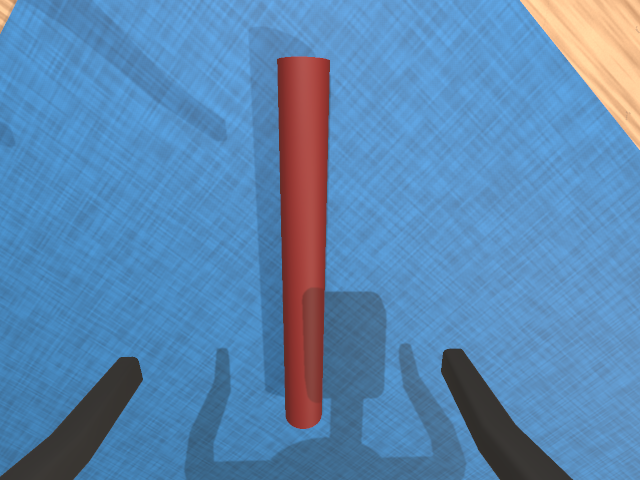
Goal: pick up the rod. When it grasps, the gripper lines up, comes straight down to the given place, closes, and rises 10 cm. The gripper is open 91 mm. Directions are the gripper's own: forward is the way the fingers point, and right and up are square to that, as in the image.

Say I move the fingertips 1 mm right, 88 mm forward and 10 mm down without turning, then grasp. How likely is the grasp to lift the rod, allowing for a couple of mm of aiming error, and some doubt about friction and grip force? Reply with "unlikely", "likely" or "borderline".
borderline

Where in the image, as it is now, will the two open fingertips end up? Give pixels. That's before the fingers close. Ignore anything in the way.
[221, 273] and [388, 269]
